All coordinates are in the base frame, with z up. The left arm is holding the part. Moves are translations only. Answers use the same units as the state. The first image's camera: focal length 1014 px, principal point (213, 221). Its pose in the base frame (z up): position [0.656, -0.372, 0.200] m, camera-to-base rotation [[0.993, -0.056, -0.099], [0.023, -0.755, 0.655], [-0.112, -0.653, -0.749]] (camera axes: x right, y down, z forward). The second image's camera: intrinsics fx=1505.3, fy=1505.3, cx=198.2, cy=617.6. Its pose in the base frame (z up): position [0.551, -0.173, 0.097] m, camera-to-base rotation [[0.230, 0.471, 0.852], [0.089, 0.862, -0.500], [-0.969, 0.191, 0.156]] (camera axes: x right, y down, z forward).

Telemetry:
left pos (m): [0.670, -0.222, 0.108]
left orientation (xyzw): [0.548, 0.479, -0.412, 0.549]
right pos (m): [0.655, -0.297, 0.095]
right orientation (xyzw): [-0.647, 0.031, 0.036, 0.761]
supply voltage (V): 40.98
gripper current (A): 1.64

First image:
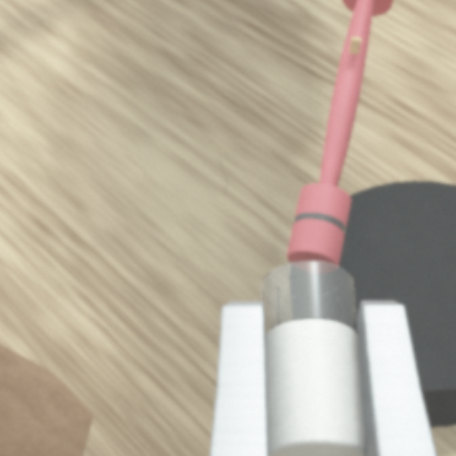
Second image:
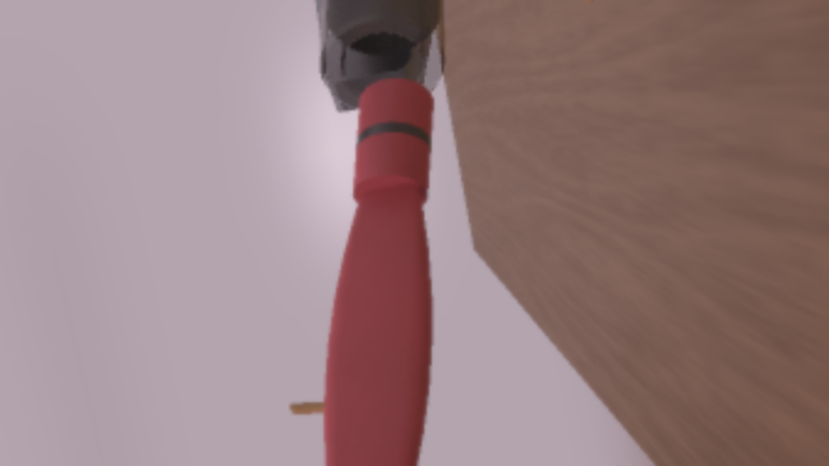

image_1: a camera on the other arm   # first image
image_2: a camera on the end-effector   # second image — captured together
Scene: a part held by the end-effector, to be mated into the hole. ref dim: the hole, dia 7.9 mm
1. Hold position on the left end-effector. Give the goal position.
[0.670, -0.222, 0.108]

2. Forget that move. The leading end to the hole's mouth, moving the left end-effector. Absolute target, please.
[0.669, -0.226, 0.109]
